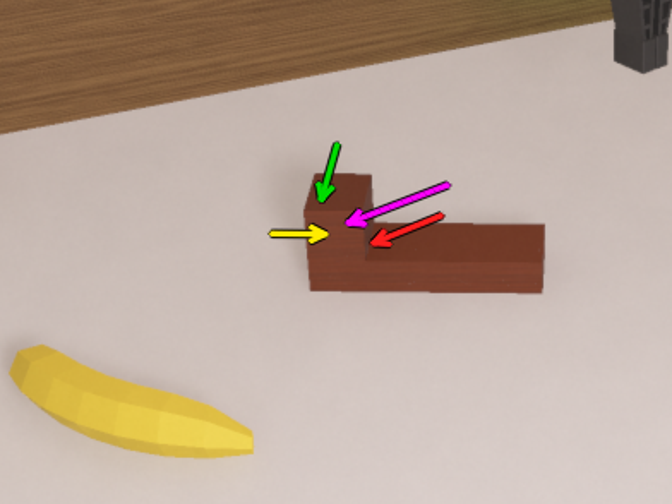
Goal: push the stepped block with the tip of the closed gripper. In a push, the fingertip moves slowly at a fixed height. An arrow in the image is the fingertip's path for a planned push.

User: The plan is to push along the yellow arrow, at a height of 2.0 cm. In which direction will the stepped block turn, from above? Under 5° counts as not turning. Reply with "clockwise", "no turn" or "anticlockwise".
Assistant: no turn

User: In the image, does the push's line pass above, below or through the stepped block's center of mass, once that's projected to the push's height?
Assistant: Through it

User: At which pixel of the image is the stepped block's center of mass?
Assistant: (404, 246)

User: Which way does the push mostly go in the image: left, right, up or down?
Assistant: right

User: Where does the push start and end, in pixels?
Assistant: From (271, 233) to (324, 234)
